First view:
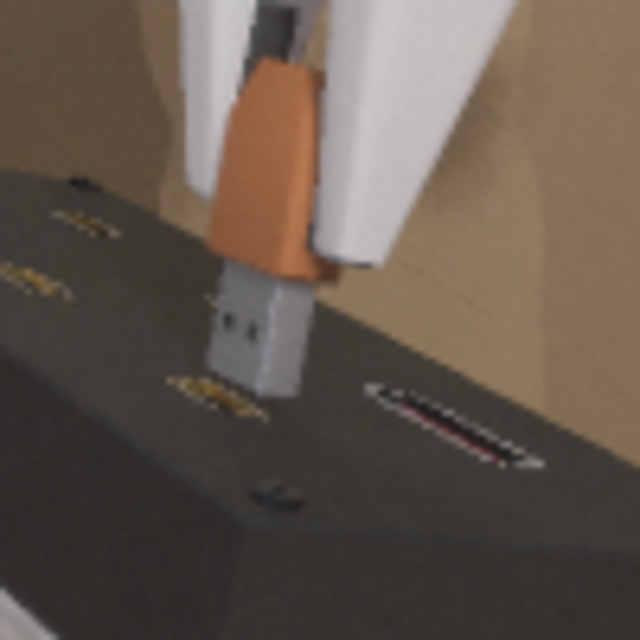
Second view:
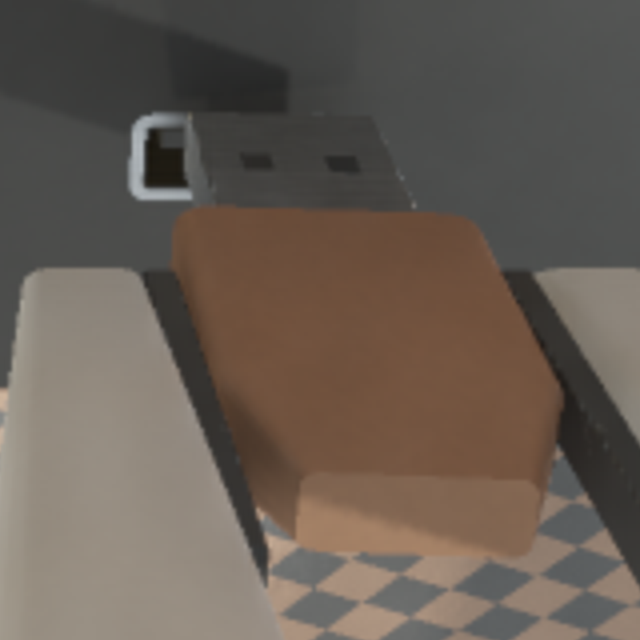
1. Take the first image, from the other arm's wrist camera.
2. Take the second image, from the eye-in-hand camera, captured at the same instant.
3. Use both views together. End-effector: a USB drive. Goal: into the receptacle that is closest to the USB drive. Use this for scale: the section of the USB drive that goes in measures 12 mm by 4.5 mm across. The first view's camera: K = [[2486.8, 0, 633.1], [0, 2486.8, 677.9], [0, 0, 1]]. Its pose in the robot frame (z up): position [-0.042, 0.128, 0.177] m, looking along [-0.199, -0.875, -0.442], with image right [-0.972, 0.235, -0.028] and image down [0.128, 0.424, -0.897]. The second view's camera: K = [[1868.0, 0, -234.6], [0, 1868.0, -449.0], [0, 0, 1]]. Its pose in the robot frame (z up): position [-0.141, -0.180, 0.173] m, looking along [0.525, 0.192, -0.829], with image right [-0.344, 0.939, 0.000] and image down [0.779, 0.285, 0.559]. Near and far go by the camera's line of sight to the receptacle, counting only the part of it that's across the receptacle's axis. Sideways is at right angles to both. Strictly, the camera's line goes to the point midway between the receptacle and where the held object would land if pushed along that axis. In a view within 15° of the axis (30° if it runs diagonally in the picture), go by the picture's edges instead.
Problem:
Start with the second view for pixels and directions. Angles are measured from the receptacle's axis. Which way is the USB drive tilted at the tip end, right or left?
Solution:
Right
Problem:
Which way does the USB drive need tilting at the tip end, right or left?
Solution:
Left
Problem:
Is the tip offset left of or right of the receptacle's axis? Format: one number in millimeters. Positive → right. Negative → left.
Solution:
2.9
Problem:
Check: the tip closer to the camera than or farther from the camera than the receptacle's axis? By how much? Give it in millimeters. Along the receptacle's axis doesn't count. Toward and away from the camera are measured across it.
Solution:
Closer, 1.4 mm
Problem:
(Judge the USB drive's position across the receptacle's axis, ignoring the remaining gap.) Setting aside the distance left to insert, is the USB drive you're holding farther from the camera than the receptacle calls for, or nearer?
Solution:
Nearer
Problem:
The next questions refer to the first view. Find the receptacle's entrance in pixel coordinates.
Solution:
(215, 397)
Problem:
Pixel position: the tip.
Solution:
(250, 384)
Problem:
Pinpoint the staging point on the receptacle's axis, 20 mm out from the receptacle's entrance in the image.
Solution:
(256, 203)
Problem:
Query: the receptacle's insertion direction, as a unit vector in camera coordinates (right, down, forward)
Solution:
[-0.25, 0.93, 0.26]
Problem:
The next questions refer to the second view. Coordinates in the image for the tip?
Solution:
(277, 142)
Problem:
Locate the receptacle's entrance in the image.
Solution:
(235, 157)
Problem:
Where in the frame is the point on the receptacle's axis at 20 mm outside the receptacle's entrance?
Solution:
(321, 359)
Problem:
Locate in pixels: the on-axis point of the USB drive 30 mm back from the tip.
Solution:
(405, 487)
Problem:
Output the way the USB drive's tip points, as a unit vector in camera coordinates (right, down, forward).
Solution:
[0.05, -0.27, 0.96]
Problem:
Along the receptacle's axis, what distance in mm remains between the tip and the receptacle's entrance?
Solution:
2.2 mm
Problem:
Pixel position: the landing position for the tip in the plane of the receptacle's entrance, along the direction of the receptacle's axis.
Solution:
(268, 124)
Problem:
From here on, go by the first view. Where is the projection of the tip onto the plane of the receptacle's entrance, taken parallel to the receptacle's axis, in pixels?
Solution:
(246, 405)
